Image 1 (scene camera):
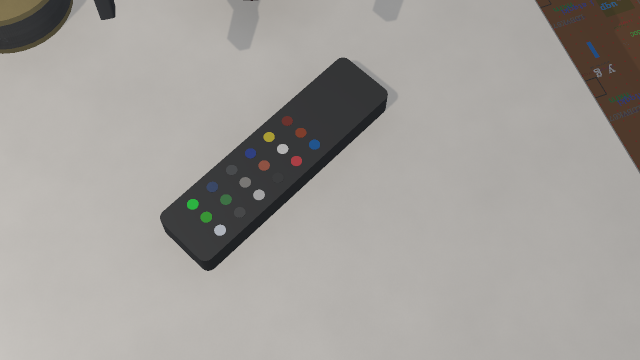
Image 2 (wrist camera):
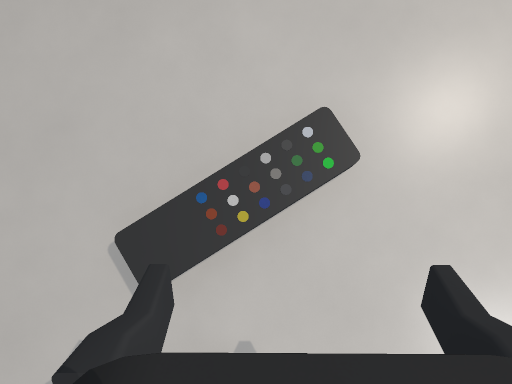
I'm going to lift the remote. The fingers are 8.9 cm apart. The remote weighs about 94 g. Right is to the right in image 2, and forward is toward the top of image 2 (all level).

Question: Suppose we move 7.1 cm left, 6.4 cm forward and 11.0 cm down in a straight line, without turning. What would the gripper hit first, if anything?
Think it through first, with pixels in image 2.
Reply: Path of the gripper's tip: (298, 286) to (170, 167)
Height above the table: 12.5 cm to 1.5 cm
After 13.6 cm, a finger hits the remote at (255, 185).
Answer: The remote
